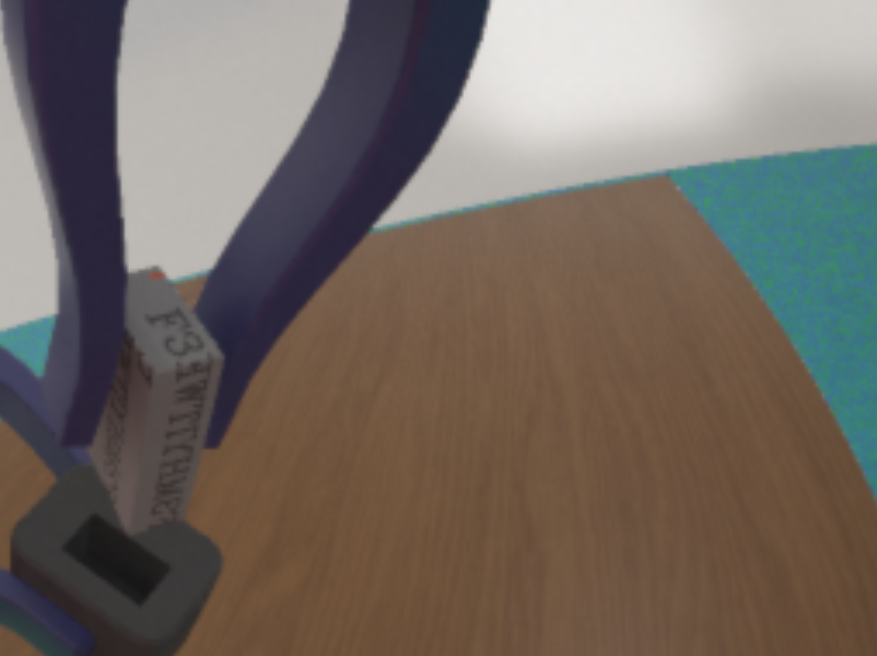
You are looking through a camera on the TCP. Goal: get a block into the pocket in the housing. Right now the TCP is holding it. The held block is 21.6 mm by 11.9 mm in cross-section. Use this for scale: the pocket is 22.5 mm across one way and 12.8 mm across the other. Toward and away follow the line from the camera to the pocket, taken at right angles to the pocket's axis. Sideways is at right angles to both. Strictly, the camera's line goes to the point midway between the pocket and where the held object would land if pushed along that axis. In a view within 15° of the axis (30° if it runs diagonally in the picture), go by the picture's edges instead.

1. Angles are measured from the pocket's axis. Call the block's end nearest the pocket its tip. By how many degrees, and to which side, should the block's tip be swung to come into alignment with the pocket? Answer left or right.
3 degrees, left
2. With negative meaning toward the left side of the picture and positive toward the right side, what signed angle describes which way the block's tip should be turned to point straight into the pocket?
-3°
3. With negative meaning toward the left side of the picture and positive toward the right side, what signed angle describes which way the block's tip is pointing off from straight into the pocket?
+3°
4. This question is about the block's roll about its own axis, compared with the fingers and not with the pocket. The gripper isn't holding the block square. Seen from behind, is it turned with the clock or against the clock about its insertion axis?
It's turned against the clock.
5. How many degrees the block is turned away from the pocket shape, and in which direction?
32° clockwise
